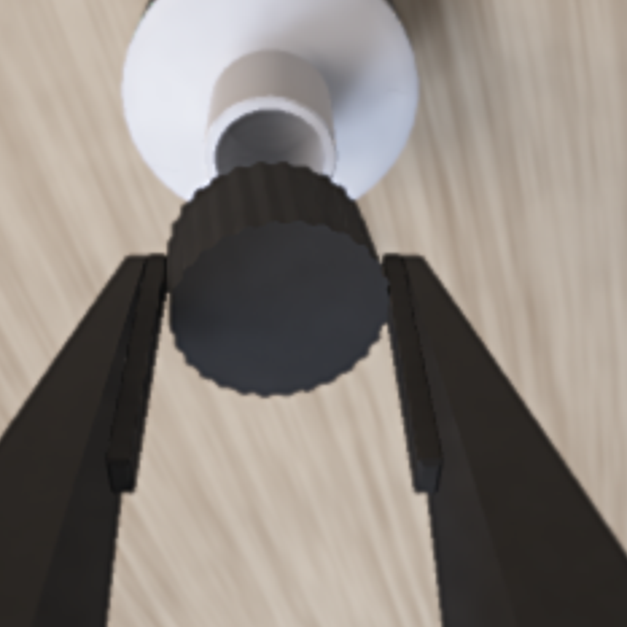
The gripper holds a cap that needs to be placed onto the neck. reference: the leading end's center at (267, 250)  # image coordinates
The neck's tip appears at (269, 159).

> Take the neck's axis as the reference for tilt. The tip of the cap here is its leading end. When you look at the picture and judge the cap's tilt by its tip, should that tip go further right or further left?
The tip should go further right.

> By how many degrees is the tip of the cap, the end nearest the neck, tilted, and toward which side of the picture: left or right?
7° to the left

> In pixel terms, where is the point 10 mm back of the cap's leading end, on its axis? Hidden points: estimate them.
(277, 300)

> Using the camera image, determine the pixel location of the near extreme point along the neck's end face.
(270, 97)

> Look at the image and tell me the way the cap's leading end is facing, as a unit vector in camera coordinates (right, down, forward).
[-0.12, -0.46, 0.88]

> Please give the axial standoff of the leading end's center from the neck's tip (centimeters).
2.32

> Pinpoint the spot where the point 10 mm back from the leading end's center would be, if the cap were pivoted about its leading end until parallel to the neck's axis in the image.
(267, 300)

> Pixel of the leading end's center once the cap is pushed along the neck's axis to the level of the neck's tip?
(268, 159)
